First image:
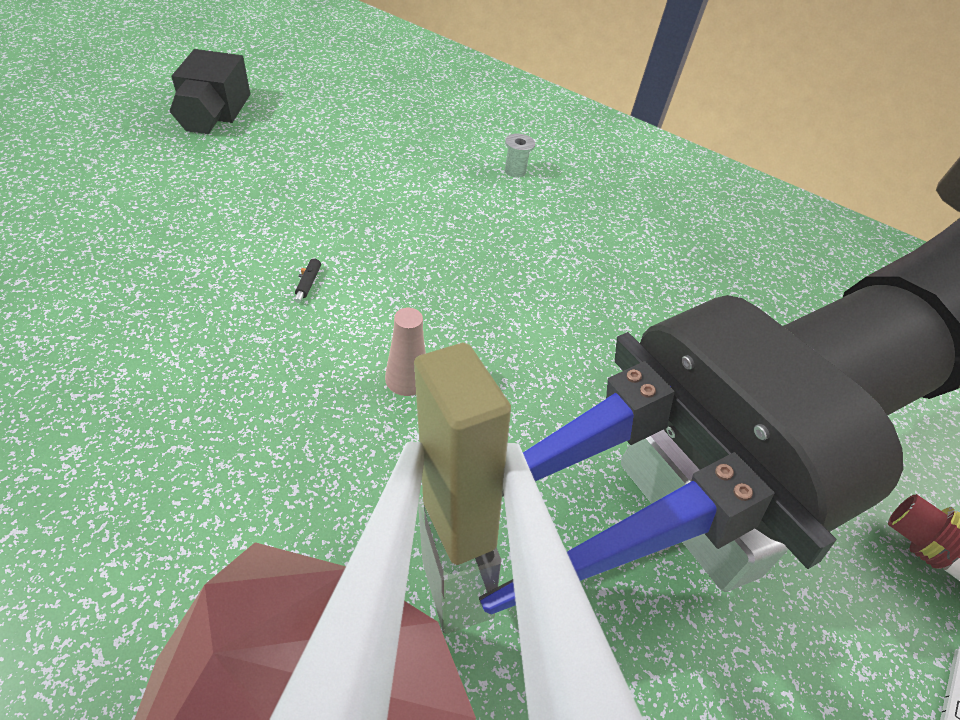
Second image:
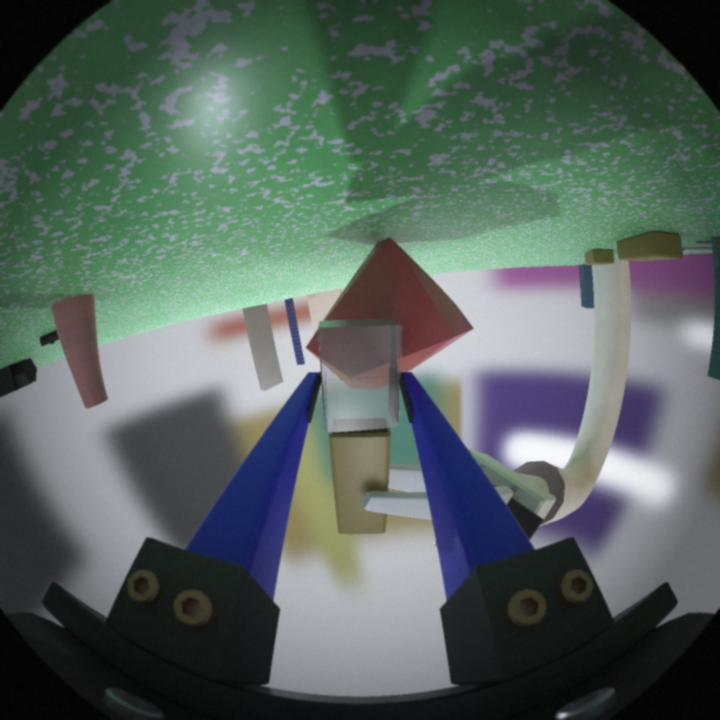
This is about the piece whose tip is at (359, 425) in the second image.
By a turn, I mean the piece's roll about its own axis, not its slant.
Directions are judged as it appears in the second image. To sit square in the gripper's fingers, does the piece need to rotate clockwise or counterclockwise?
counterclockwise
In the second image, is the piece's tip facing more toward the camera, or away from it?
toward
